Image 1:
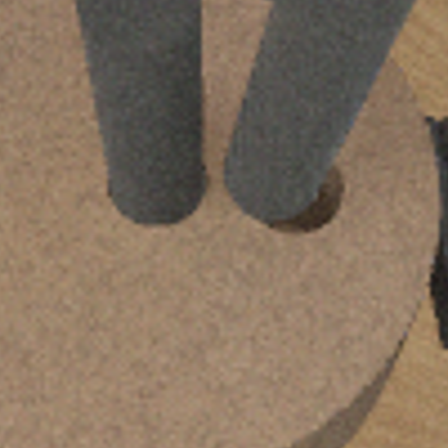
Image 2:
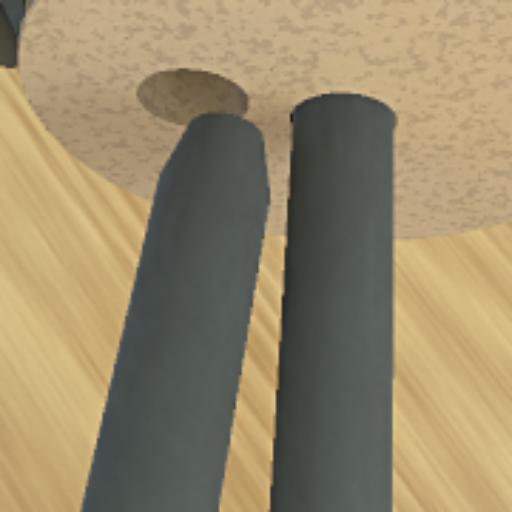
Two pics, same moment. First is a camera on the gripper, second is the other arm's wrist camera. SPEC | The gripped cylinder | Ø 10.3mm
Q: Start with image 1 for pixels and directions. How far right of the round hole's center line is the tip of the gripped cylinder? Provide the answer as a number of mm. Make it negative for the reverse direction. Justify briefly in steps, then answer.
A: Leading end at (266, 189), round hole at (295, 188)
Gap along the axis ≈ 4.4 mm
Pushed straight in, it lands at (265, 202)
Its miss has a component of 28.6 px left
Scale that way ≈ 9.12 px/mm
Offset = 28.6 / 9.12 = 3.1 mm
So: -3.1
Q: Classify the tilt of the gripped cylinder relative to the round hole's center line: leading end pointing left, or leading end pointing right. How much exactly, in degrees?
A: Left, 5°
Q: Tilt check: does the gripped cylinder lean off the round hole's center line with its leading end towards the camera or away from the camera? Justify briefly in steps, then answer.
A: If it were straight, the gripped cylinder would be seen about 19° from end-on
It's seen about 18° from end-on
Its back end leans 19 - 18 = 1° towards the camera, so its leading end points away from the camera
So: Away
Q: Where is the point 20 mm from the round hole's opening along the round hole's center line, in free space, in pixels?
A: (304, 121)
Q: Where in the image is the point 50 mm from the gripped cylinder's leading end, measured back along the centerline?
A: (338, 9)
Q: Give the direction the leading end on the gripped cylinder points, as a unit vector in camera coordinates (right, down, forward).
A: [-0.25, 0.29, 0.92]
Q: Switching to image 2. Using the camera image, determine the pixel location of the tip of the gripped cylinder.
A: (225, 133)
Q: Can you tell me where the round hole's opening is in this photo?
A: (193, 99)
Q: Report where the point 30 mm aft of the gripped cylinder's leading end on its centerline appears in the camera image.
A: (163, 446)
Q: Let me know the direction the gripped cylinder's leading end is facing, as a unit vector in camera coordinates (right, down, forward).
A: [0.07, -0.85, 0.52]
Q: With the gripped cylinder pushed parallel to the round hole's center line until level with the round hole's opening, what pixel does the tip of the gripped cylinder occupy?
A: (229, 94)
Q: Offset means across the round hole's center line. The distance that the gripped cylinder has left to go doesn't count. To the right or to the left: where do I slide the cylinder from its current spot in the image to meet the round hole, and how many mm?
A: To the left, 3.3 mm
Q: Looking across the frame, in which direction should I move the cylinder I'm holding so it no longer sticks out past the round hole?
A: To the left.
